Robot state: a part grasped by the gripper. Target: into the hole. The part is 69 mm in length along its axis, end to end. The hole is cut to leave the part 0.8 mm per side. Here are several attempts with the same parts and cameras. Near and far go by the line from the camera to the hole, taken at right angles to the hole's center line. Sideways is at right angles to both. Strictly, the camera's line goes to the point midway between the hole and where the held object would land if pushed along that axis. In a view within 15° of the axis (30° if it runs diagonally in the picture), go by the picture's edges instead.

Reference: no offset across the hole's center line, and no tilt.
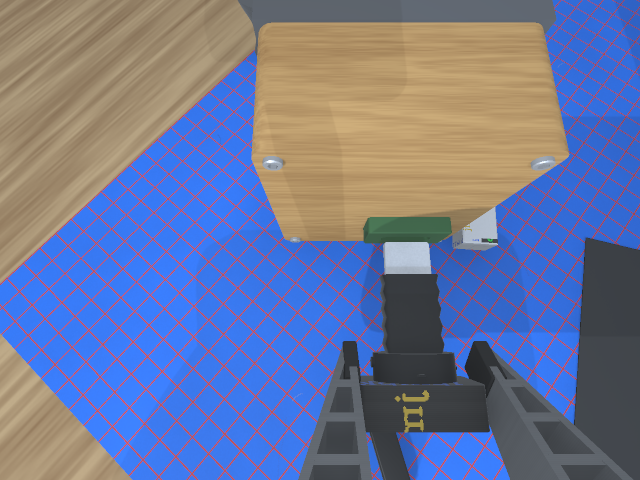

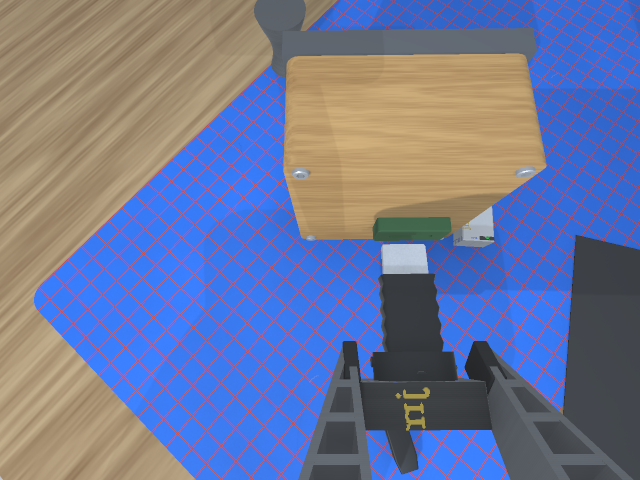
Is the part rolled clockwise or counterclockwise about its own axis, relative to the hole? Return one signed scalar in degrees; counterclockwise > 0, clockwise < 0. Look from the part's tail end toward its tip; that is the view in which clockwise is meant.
-1
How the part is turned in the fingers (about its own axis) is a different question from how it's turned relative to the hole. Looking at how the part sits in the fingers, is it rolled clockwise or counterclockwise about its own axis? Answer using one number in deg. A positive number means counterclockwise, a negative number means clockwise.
0
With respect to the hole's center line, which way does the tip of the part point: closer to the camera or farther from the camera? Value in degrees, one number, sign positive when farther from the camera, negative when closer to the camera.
5
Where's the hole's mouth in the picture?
(410, 236)
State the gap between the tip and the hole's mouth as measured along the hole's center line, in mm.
7.4

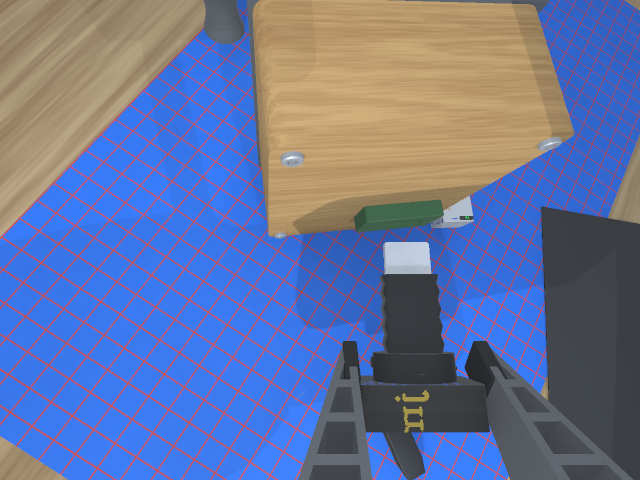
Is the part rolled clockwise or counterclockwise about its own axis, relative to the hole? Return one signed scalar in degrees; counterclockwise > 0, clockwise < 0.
9
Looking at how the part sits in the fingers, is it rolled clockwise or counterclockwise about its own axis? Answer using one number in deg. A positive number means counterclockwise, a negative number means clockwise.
0
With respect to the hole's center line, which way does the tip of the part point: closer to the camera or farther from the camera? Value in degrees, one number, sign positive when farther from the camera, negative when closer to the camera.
5
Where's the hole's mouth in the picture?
(398, 224)
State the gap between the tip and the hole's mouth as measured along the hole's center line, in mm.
8.2

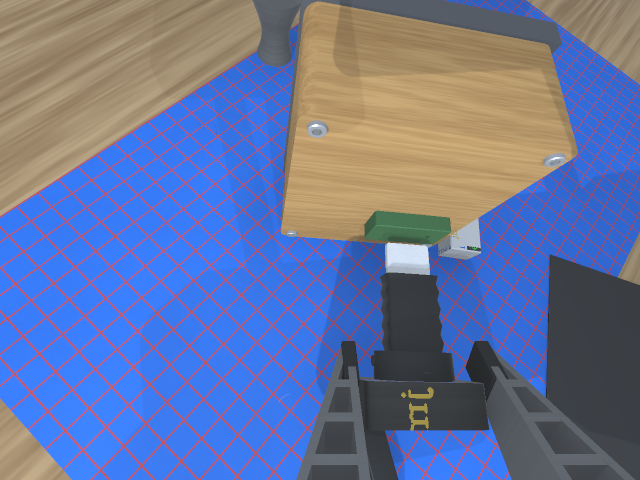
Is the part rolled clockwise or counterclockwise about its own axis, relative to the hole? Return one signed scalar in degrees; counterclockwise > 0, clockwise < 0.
0
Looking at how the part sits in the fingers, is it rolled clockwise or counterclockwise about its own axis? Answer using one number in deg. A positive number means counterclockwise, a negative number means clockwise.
-9
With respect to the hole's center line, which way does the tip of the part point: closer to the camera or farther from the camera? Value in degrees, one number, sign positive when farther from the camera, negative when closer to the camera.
0
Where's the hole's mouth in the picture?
(406, 236)
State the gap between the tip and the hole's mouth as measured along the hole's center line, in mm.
4.3

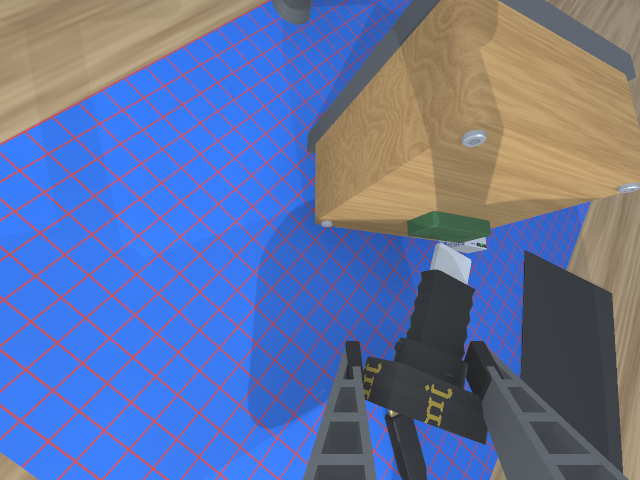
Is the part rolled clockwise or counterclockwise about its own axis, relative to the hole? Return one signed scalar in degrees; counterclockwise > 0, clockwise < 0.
1
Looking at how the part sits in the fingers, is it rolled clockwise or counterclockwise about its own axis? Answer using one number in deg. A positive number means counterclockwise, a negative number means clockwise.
-25
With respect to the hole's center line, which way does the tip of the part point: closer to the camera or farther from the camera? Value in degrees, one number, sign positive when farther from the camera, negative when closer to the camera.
15
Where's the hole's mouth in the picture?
(449, 235)
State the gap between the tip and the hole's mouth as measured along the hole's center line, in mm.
7.9

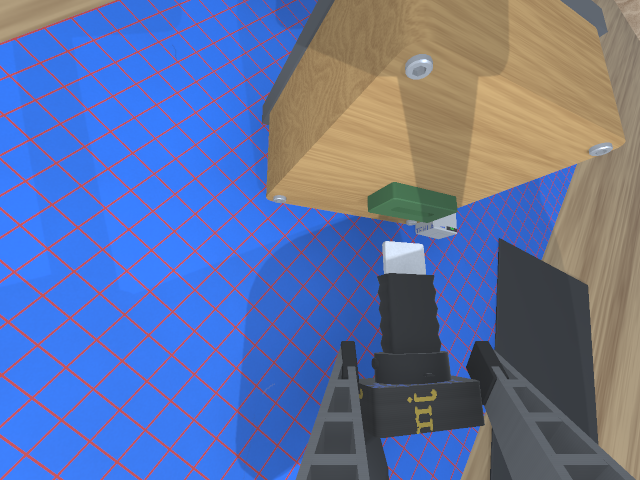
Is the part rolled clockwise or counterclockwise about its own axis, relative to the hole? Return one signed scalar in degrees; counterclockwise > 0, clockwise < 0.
9
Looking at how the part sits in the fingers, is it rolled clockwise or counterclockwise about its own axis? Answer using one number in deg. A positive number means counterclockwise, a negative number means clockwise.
-18
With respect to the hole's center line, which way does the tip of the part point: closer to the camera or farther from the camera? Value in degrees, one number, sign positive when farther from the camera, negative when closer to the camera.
1
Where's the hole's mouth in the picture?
(412, 212)
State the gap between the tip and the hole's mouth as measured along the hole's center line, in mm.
11.3
